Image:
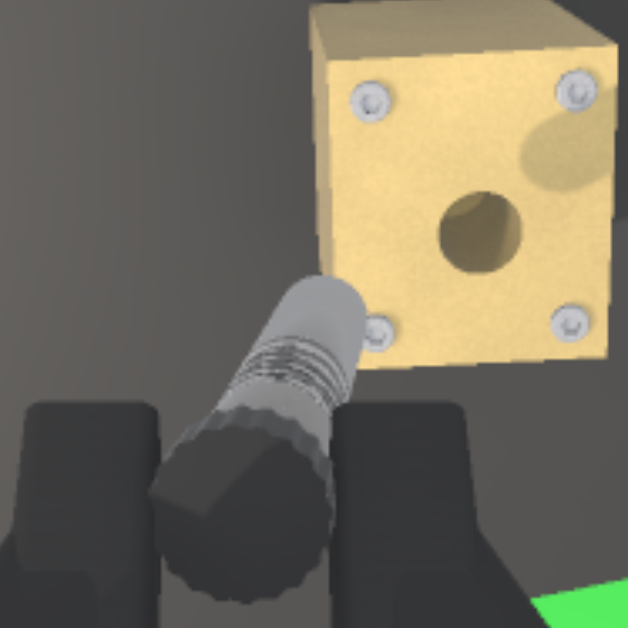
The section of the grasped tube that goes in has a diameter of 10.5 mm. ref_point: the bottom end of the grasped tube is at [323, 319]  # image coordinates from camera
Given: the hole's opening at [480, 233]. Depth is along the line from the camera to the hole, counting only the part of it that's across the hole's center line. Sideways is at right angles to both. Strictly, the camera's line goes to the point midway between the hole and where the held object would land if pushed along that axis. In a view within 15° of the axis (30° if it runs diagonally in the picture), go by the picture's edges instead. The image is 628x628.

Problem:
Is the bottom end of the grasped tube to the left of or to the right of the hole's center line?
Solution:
left

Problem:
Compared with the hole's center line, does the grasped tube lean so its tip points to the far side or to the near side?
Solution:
far side

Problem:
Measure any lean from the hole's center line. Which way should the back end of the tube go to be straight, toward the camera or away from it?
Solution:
Away from the camera, by 9°.

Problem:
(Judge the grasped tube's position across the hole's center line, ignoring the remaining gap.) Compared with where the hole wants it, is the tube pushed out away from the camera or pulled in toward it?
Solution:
Pulled in

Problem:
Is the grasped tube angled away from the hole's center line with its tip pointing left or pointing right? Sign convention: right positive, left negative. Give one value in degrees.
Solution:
4

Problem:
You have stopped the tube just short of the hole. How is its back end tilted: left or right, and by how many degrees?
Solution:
Left, 4°
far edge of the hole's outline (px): [492, 271]
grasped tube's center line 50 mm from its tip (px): [276, 427]
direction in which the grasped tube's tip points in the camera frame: [0.13, -0.27, 0.95]
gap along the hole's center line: 40.2 mm
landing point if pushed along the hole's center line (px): [309, 230]
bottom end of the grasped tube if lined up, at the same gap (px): [528, 322]
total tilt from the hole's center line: 10°
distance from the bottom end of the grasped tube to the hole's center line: 23.6 mm
